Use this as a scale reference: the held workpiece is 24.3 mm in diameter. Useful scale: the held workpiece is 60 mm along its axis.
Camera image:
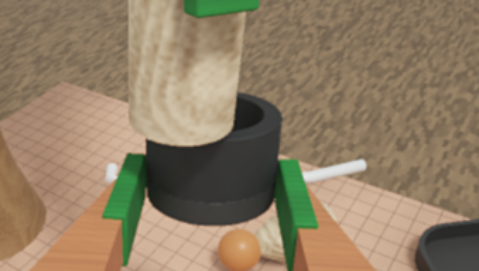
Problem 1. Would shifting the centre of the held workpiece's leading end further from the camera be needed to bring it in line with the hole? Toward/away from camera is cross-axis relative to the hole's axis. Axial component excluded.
yes
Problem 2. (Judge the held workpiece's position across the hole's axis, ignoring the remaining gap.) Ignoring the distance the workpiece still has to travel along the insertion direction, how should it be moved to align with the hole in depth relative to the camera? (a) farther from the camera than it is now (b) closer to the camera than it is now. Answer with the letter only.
a
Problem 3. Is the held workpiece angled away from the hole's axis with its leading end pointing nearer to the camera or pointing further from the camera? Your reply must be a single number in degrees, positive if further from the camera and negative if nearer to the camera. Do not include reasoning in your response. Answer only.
5.4
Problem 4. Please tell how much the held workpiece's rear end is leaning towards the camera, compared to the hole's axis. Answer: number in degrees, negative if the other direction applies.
5.4
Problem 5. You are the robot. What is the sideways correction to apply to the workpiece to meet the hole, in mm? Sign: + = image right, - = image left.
+7.9 mm
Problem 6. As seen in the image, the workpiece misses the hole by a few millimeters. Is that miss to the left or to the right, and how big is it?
To the left, 7.9 mm
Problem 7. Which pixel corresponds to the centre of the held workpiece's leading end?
(180, 120)
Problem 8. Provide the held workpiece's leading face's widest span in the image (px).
100
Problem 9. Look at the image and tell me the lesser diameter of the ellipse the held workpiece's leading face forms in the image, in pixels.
47
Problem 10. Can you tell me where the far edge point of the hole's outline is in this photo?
(212, 94)
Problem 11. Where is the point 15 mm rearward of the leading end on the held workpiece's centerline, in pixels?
(184, 59)
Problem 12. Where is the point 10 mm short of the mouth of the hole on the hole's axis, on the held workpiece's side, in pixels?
(214, 74)
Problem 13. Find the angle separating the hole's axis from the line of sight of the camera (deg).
68.5
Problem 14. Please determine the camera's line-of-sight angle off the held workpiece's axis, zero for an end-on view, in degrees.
62.1
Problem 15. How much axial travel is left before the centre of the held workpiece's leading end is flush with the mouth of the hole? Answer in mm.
3.8 mm
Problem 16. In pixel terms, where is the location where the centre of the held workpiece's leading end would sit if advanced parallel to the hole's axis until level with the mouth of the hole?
(180, 135)
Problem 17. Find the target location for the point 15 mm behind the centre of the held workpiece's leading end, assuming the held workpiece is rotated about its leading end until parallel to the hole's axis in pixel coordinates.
(181, 57)
